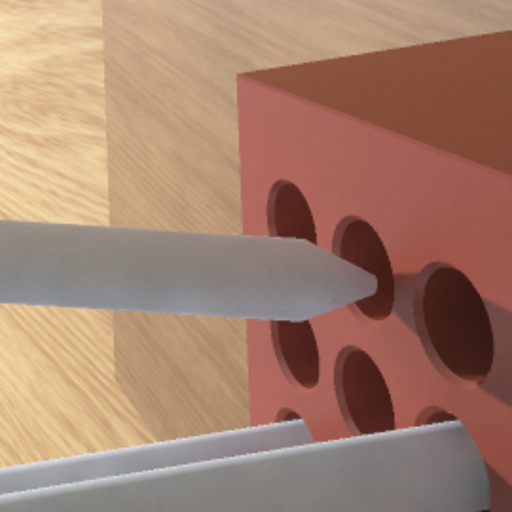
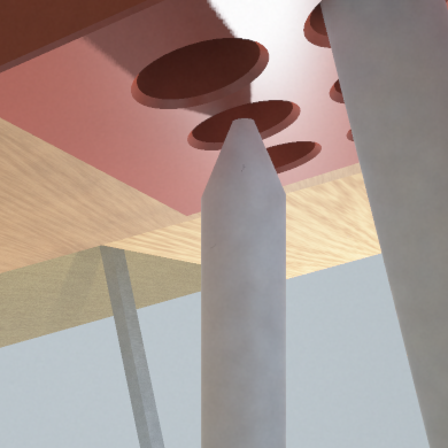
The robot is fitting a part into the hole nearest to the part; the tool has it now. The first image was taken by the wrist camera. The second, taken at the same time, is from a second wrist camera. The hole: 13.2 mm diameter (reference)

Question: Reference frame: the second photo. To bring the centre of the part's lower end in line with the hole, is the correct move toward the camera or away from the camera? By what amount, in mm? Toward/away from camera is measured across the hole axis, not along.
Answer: Away, 3.1 mm
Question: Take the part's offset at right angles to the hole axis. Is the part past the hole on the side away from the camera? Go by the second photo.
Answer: No
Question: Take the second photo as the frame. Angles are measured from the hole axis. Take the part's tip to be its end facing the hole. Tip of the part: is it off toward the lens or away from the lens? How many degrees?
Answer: Toward the lens, 3°
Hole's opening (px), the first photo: [361, 271]
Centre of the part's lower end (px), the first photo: [371, 284]
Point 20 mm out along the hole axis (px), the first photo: [209, 295]
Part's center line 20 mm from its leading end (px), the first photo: [217, 274]
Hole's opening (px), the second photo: [243, 127]
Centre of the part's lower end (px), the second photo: [243, 121]
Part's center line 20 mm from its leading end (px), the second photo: [243, 282]
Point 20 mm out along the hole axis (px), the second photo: [277, 276]
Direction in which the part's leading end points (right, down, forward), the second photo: [0.00, -1.00, 0.00]
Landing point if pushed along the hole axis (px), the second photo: [242, 118]
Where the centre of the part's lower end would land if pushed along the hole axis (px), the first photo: [374, 284]
